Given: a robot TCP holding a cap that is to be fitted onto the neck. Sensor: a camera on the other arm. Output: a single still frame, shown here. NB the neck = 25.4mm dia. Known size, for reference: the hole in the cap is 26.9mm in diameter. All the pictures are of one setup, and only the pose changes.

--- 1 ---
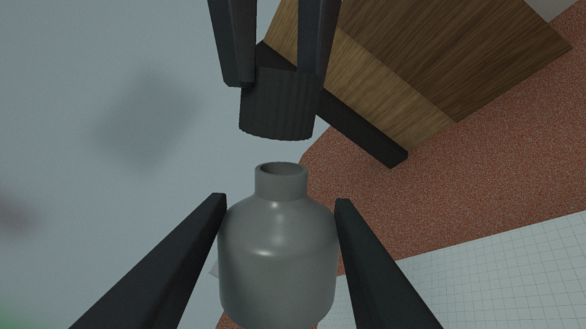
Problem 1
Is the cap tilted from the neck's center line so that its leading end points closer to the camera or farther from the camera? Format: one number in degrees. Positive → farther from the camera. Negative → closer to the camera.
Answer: 5
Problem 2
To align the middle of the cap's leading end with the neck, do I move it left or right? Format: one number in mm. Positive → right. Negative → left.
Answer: 3.1
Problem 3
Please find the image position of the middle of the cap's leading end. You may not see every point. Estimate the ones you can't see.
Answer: [275, 130]
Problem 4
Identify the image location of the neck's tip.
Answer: [281, 168]
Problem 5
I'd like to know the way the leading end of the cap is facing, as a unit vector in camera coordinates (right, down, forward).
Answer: [-0.14, 0.93, 0.34]
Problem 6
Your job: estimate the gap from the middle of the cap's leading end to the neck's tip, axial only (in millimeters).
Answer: 18.6 mm

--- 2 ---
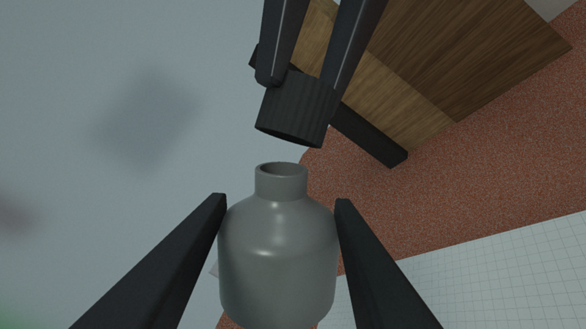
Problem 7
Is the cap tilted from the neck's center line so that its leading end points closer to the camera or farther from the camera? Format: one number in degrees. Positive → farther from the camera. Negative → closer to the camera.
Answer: -15
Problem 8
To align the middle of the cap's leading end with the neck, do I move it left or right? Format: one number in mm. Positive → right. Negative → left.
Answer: -2.3
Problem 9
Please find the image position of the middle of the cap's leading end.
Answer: [287, 138]
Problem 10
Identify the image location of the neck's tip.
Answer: [281, 168]
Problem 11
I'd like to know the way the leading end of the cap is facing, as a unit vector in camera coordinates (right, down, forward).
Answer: [-0.30, 0.96, -0.01]
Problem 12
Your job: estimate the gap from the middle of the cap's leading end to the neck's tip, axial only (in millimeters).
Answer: 14.8 mm

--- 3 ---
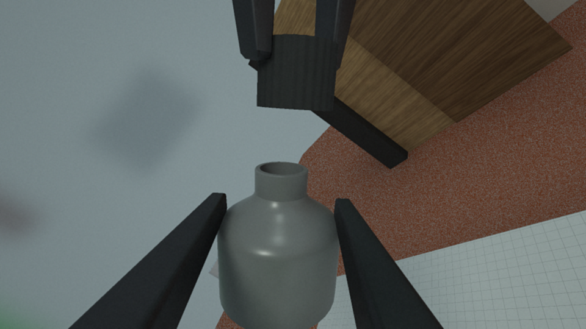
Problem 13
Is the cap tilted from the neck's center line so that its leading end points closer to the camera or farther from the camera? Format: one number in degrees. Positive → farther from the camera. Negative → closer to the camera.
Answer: -1
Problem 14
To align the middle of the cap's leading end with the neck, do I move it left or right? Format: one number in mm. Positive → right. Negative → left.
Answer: -4.7
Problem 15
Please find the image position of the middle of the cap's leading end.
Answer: [294, 108]
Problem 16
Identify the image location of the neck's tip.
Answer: [281, 168]
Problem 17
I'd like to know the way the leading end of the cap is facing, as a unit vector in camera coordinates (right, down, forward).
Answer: [-0.06, 0.97, 0.24]
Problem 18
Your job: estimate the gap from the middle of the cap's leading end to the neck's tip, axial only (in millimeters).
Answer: 28.2 mm

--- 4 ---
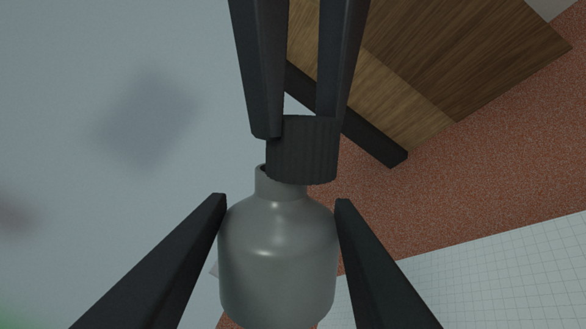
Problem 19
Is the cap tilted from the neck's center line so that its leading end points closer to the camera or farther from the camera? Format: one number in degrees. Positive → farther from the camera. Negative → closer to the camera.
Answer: 0
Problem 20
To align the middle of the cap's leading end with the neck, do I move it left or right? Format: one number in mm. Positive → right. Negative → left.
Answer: -8.8
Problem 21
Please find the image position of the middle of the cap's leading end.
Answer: [300, 173]
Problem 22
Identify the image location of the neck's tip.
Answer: [281, 168]
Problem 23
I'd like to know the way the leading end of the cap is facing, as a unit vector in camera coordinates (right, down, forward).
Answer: [-0.04, 0.96, 0.26]
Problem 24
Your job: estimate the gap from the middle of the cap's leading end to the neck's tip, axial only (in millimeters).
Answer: 0.2 mm

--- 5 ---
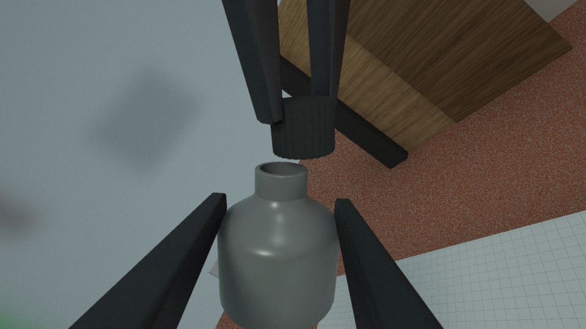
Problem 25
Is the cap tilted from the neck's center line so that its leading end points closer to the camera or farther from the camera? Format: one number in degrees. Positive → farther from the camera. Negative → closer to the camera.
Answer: 6
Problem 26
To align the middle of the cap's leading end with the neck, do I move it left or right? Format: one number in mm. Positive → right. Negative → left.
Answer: -10.3
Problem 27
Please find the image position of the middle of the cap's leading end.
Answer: [303, 149]
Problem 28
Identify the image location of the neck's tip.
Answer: [281, 168]
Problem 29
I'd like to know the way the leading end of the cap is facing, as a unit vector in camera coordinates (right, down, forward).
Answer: [0.06, 0.93, 0.36]
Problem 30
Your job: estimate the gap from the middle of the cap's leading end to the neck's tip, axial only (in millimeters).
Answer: 7.4 mm

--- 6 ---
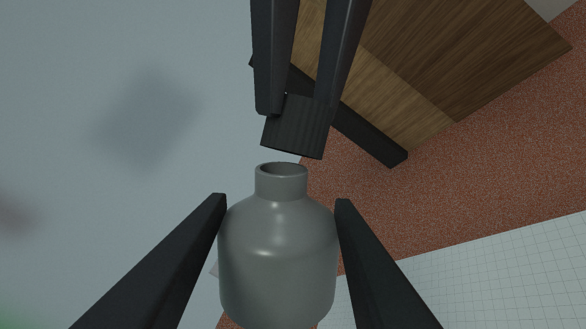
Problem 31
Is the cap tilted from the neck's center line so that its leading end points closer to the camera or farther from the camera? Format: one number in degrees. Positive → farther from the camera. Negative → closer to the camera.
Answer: -14
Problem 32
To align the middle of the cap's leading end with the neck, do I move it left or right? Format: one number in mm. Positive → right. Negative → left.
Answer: -4.1
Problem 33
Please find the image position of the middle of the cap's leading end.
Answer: [290, 152]
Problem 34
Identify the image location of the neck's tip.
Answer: [281, 168]
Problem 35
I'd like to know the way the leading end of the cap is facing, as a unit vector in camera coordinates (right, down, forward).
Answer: [-0.24, 0.97, 0.01]
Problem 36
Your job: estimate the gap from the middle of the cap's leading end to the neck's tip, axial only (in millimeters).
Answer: 6.1 mm

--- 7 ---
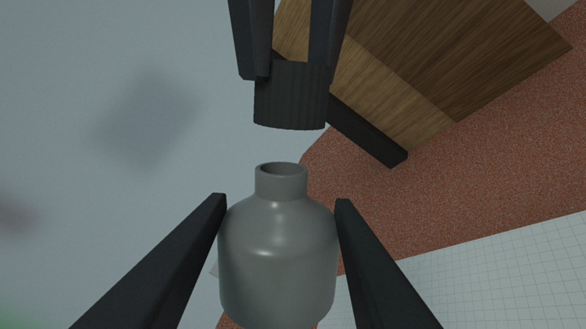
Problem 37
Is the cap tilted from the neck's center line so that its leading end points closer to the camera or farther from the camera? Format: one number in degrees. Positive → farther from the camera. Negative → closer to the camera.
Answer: 2
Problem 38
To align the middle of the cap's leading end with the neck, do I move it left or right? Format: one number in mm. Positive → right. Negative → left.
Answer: -2.7
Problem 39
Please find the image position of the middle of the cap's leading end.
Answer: [289, 124]
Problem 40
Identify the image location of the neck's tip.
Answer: [281, 168]
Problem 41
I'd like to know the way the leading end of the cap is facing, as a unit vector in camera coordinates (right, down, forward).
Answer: [-0.08, 0.95, 0.29]
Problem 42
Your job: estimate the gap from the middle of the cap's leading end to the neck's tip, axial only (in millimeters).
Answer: 21.2 mm

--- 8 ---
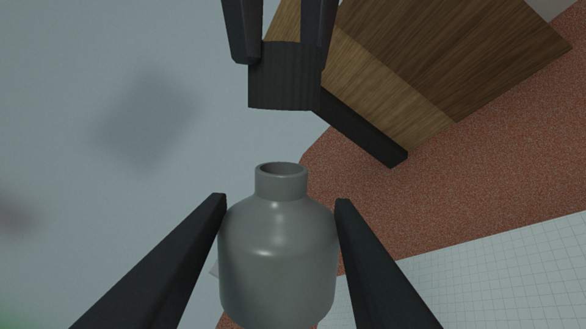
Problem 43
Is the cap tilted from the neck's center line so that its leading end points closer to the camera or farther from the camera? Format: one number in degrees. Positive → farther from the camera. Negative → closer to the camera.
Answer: 0
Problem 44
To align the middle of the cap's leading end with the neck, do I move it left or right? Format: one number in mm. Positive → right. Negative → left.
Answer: 0.0
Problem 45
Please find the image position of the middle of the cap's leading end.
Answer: [283, 108]
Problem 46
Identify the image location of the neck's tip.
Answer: [281, 168]
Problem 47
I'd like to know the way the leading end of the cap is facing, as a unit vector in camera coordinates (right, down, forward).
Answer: [-0.04, 0.96, 0.26]
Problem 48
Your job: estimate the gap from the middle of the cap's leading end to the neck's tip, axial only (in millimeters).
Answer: 27.7 mm
